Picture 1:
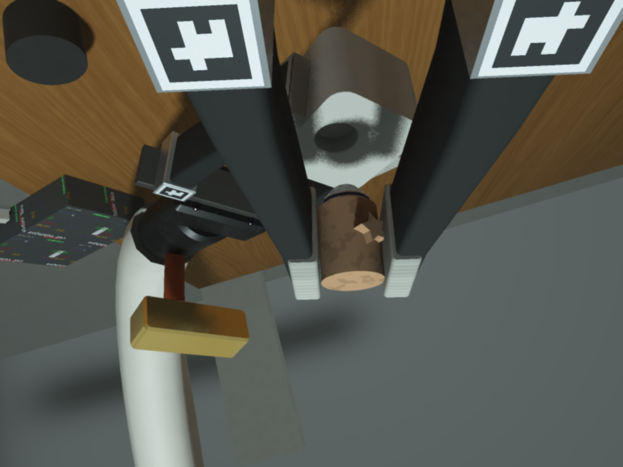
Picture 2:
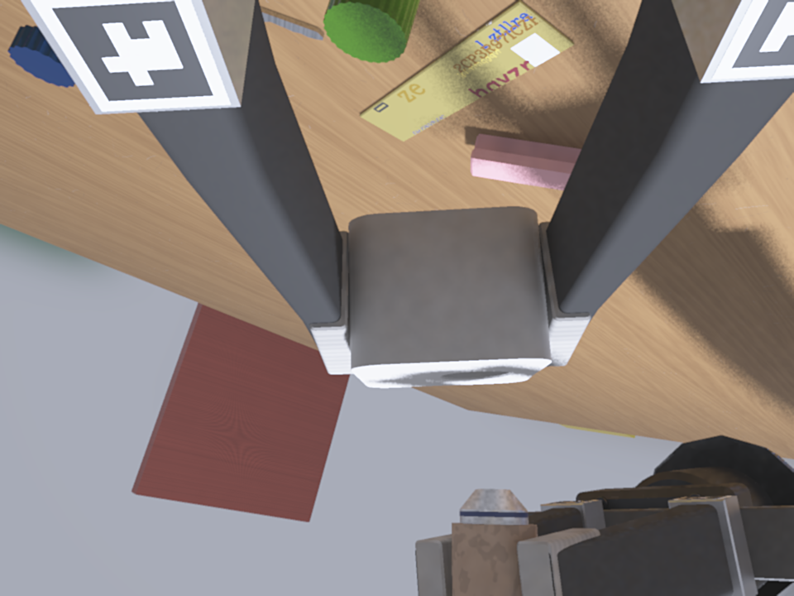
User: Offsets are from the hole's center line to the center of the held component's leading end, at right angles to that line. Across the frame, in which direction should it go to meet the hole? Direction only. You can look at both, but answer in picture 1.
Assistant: left
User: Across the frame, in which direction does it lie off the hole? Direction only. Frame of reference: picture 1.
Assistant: right
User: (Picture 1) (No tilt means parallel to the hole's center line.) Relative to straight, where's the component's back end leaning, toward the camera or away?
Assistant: It's leaning away from the camera.
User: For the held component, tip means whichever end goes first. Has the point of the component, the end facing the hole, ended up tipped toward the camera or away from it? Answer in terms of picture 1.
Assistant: Toward the camera
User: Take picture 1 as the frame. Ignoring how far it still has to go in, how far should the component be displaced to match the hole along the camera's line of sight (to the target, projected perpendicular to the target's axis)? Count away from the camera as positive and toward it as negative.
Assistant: +5.1 mm
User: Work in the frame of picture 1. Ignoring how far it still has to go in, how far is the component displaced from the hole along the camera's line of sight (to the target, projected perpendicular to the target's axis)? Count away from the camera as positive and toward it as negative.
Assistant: -5.1 mm
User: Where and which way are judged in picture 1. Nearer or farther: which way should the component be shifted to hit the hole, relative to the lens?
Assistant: Farther
